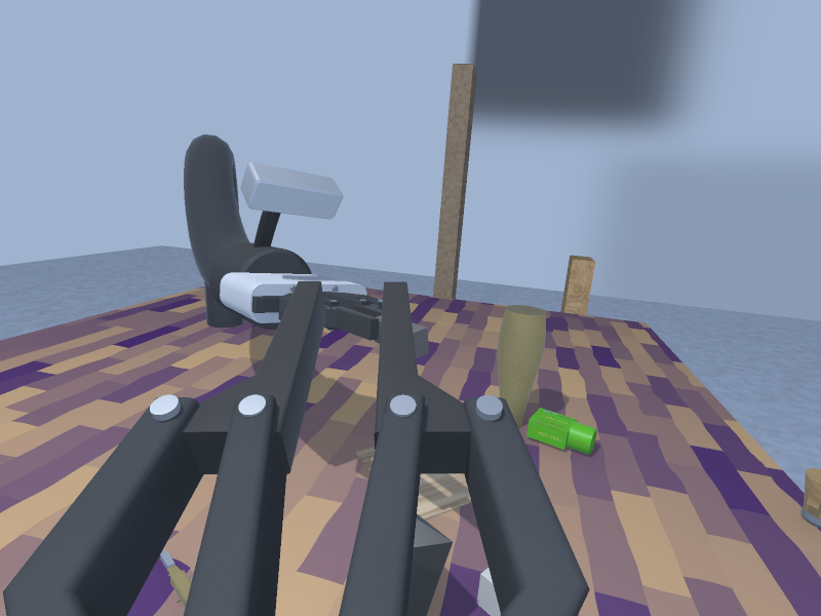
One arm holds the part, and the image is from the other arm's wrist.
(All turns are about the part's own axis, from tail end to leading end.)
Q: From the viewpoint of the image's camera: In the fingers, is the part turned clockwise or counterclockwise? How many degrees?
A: counterclockwise, 14.0 deg
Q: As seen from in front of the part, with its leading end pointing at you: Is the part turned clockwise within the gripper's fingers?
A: no
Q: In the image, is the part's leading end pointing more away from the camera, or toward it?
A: toward
